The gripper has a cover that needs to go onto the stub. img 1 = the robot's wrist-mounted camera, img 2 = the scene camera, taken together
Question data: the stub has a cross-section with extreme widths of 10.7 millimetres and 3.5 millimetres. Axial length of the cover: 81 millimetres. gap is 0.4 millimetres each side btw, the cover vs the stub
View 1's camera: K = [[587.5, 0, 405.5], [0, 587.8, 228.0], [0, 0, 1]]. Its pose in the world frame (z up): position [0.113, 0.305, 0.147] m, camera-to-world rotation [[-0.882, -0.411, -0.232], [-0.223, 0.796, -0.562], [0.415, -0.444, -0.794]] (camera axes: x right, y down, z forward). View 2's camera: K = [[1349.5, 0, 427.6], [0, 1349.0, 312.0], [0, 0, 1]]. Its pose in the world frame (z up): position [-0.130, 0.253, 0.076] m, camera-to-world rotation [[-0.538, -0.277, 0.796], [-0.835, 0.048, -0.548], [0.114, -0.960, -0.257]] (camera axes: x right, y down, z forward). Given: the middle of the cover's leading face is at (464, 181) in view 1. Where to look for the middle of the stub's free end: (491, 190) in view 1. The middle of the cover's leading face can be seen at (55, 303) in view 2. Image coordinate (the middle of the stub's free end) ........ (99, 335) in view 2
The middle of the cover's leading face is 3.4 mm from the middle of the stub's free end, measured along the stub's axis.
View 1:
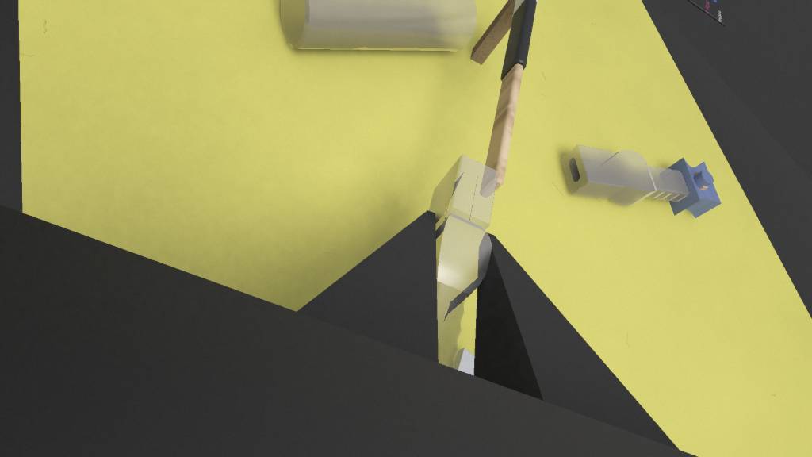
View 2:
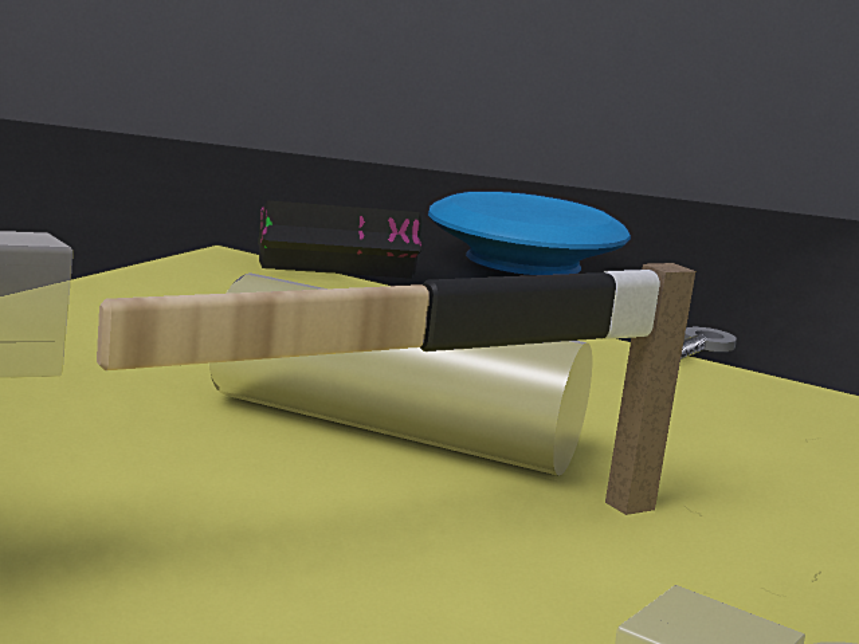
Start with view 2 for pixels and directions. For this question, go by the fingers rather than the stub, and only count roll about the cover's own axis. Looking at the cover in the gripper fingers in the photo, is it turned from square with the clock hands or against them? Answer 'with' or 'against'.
with
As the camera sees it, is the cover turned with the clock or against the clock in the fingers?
with
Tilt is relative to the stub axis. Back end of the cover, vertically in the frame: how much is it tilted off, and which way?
3.0°, up
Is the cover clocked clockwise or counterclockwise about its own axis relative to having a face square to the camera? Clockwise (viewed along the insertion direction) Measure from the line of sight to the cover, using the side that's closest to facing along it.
Clockwise
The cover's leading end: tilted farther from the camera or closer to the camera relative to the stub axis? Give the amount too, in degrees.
0.6° farther
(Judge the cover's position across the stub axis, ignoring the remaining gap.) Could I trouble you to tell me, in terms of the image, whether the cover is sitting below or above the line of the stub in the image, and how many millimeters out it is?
Above, 5.0 mm
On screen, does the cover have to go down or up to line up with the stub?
Down
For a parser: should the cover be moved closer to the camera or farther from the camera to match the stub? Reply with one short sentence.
It should be moved closer to the camera.
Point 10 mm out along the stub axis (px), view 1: (486, 215)
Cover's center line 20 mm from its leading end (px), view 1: (454, 232)
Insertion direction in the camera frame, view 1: [0.22, -0.80, 0.56]
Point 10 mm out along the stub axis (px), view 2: (31, 339)
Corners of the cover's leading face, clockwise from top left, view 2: (47, 231), (74, 248), (62, 378), (37, 355)
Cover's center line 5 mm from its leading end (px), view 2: (21, 303)
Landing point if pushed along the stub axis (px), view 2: (77, 302)
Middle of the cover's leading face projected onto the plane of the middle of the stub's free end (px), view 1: (466, 172)
